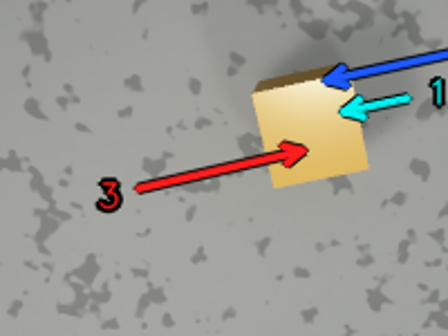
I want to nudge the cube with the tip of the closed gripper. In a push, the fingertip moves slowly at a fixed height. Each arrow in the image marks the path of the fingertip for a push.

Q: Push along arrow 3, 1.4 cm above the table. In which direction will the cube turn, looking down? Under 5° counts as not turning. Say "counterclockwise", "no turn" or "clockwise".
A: counterclockwise
